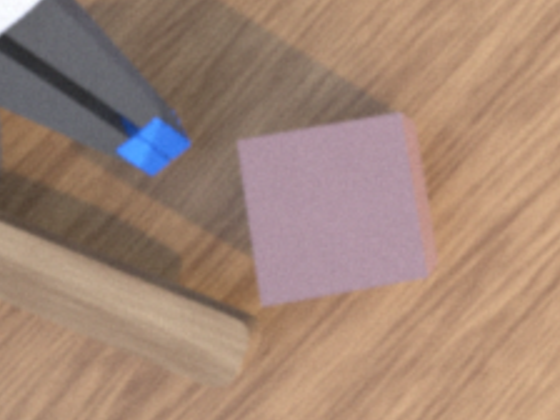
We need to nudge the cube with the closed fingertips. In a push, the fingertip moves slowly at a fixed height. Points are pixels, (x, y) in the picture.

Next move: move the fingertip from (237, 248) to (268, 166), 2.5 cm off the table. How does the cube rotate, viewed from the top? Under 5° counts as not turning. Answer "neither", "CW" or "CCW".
CW
